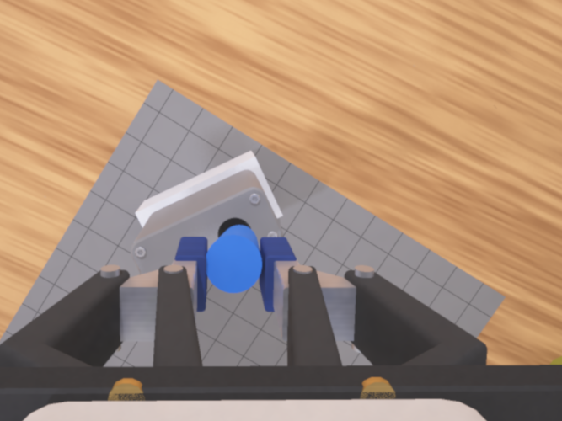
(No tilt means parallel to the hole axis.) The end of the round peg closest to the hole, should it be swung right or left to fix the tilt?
It should be swung left.
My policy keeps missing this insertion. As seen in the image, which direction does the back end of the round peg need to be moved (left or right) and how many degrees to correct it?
Right, 2.1 degrees
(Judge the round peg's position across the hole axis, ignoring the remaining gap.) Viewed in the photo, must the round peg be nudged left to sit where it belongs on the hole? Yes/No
Yes
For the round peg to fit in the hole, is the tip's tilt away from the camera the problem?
Yes
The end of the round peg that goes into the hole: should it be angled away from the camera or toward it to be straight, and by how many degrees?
Toward the camera, 13.3°
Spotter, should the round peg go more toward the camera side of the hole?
No
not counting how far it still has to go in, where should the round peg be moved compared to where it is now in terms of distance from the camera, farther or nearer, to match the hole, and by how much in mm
farther, 1.1 mm
